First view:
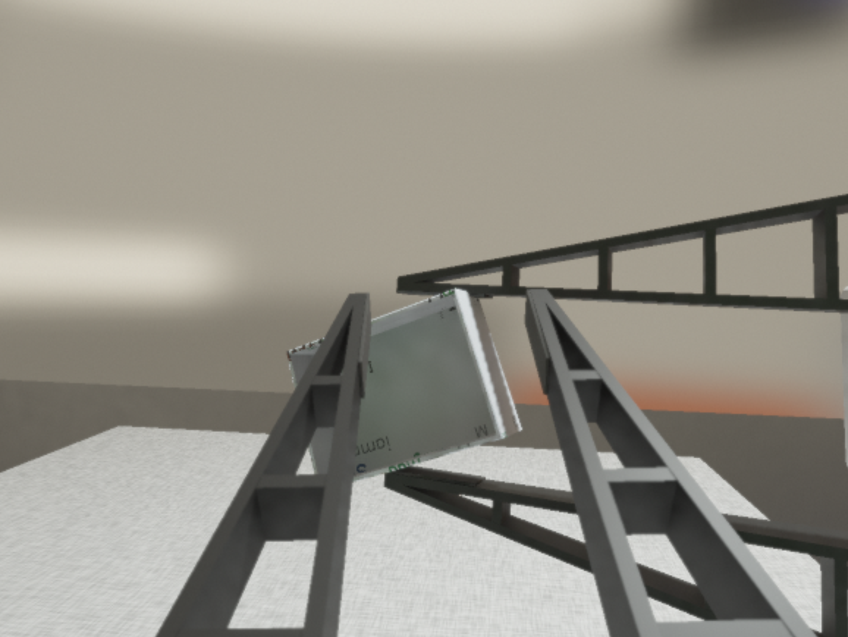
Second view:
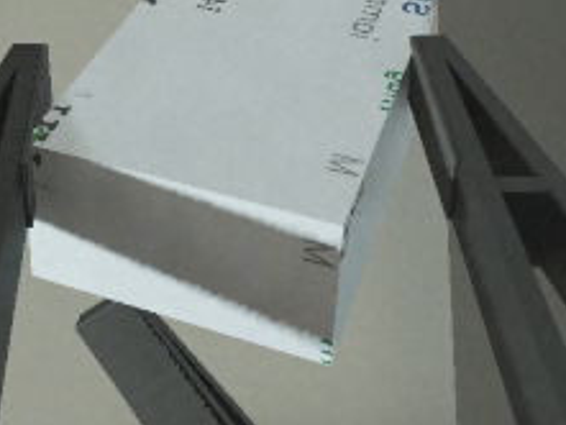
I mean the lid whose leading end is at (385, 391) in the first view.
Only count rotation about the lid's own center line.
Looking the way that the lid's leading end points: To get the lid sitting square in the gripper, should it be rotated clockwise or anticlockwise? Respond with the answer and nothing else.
Anticlockwise
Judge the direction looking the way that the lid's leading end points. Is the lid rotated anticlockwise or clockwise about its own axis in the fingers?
Clockwise
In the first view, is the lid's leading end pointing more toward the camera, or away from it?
Toward
